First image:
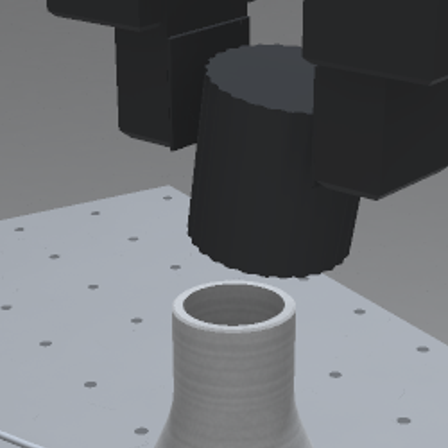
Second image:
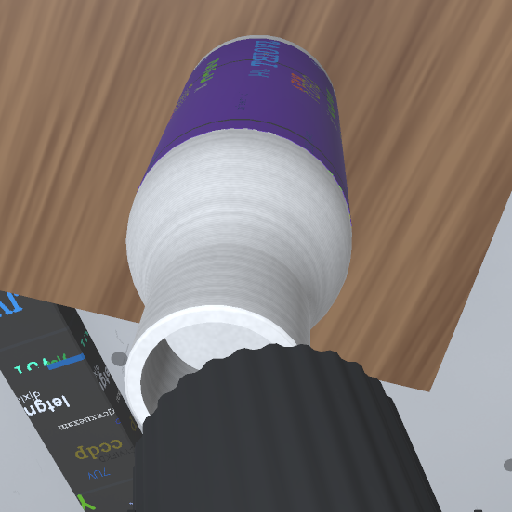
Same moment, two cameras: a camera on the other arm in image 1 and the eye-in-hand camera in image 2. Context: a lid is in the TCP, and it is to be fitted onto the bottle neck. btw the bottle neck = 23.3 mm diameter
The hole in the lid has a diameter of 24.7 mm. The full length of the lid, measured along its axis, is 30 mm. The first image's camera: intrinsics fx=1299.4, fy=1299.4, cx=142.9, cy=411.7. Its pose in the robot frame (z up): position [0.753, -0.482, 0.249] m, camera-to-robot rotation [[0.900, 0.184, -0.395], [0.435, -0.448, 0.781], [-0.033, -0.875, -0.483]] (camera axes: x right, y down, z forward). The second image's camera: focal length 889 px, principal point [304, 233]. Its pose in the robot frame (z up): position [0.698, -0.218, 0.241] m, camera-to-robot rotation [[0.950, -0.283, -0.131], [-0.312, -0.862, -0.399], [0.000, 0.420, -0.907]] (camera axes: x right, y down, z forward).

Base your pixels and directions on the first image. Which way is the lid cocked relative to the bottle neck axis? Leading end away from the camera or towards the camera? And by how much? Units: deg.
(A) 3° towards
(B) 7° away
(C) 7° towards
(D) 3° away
B

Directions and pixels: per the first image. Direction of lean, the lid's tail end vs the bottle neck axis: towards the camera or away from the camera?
Towards

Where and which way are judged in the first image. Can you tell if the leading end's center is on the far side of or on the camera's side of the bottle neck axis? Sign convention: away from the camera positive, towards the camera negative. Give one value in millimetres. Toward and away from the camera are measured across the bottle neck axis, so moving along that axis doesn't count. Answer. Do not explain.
-3.7

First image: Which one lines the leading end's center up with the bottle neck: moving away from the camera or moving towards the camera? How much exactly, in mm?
3.7 mm away

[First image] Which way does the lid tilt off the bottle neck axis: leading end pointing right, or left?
Left
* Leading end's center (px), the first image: [268, 236]
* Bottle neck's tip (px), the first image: [233, 304]
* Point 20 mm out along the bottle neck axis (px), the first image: [233, 202]
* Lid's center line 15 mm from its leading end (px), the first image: [280, 159]
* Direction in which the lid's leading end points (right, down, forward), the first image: [-0.08, 0.80, 0.59]
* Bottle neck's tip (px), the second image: [217, 388]
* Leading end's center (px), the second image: [270, 458]
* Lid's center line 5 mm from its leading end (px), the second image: [277, 489]
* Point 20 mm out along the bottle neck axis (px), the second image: [200, 499]
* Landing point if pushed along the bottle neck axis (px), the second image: [274, 380]
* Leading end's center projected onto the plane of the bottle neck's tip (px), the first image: [267, 312]

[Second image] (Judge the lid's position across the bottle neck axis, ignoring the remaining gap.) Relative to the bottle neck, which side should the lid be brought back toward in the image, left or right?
Left

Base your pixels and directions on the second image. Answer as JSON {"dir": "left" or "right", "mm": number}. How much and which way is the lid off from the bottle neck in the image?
{"dir": "right", "mm": 7.0}
